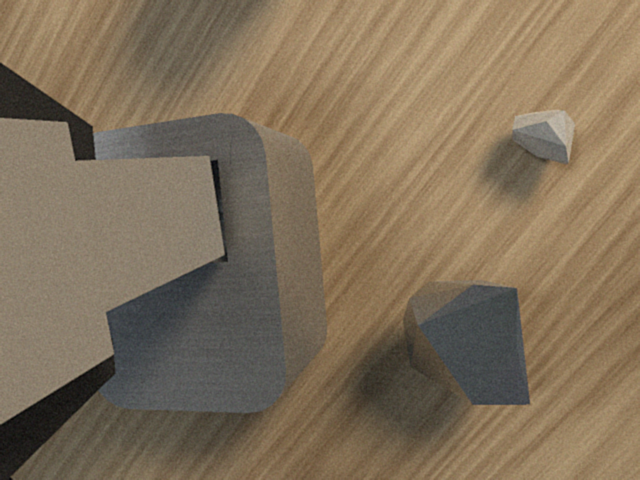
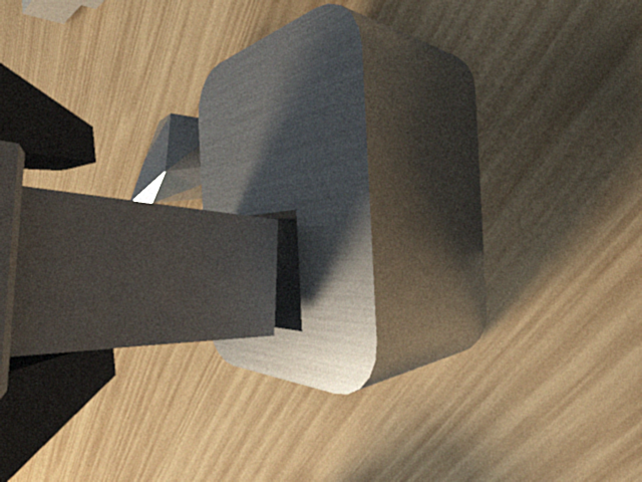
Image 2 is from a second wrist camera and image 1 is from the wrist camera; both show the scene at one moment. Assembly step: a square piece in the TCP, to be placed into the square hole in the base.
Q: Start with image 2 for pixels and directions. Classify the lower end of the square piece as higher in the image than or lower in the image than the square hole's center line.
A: Lower
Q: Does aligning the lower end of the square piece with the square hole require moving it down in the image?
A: No
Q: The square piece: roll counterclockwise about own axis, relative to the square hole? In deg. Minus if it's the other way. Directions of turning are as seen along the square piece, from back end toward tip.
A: 0
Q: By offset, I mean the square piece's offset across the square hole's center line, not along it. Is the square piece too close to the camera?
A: No.
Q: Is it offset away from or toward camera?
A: Away
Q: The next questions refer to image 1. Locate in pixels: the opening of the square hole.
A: [178, 215]
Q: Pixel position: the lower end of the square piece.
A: [173, 210]
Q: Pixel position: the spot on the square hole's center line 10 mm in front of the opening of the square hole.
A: [155, 216]
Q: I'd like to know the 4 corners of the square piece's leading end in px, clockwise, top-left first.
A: [123, 167], [209, 155], [224, 254], [140, 260]
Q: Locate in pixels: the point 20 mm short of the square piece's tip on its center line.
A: [122, 222]
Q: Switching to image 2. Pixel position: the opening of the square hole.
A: [262, 270]
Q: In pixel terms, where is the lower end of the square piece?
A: [243, 276]
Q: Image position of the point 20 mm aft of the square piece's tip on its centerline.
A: [160, 274]
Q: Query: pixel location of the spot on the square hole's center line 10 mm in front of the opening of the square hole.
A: [226, 273]
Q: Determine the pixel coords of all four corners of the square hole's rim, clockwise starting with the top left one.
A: [229, 218], [296, 209], [302, 331], [234, 321]
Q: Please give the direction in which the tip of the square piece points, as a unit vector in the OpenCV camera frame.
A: [0.73, 0.07, 0.68]
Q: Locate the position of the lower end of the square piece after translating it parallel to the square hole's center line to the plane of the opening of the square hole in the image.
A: [258, 275]
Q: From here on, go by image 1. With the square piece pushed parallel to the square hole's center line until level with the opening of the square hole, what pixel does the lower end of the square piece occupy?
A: [182, 210]
